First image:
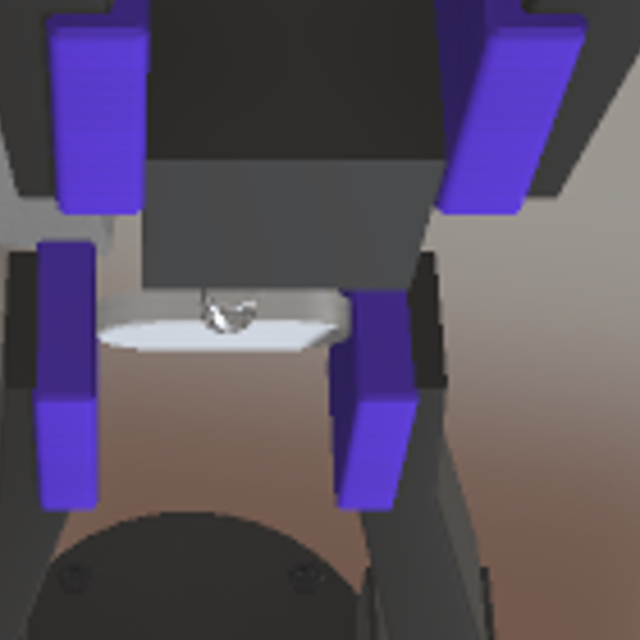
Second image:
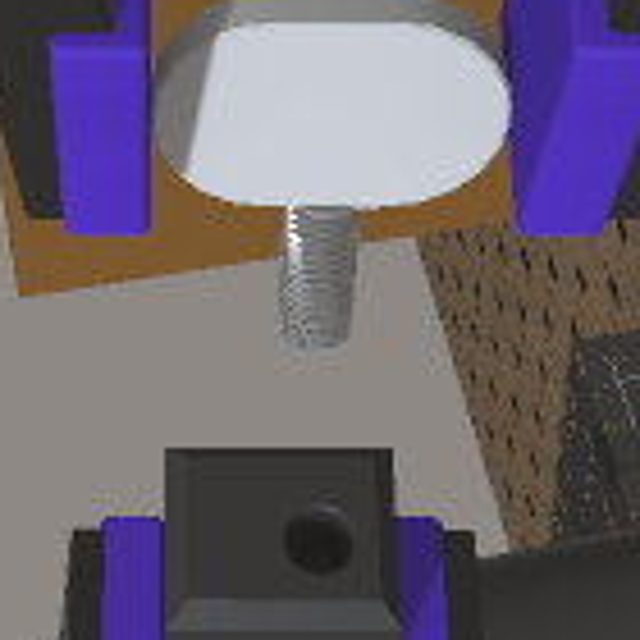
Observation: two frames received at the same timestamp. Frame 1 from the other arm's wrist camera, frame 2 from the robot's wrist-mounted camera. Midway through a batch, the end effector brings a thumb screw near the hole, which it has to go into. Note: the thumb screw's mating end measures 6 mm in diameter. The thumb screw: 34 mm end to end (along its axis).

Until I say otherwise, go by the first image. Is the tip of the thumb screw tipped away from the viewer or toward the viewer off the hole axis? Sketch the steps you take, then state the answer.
Tip at (235, 277)
30 mm back along its center line: (220, 328)
If it were straight, that would be at (221, 391)
The difference has a component of 59.7 px away from the viewer
At about 8.97 px/mm, that's 59.7 / 8.97 = 6.7 mm
Its rear end leans asin(6.7 / 30) = 13° that way, so its tip points toward the viewer
Answer: Toward
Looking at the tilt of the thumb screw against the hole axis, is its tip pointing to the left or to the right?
Right
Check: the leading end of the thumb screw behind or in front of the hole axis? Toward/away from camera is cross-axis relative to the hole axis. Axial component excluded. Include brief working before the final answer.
The first image: tip at (235, 277), hole at (229, 211)
The second image: tip at (313, 327), hole at (320, 539)
Let g be the gap along the axis, d the offset away from the first image's camera, and s the offset to the right in the first image
s ≈ 1.1 mm
In the first image it looks 6.0 mm out along the axis: 0.42 g - 0.91 d + 0.01 s = 6.0
In the second image it looks 16.5 mm out along the axis: 0.41 g + 0.87 d - 0.27 s = 16.5
Solving: g = 27.8 mm, d = 6.2 mm
Answer: Behind
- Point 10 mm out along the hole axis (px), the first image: (224, 261)
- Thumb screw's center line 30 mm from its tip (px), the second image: (333, 46)
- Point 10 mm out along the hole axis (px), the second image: (326, 491)
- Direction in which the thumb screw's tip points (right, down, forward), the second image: [0.02, 0.73, 0.69]
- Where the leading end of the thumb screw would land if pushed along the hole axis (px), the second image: (296, 476)
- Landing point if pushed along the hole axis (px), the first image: (251, 142)
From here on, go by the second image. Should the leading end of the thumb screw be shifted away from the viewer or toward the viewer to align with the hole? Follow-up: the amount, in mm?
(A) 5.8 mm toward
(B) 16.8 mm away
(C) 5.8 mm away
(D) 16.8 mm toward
A
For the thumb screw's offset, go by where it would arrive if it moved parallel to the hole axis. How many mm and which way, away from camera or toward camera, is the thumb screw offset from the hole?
5.8 mm away from the camera.
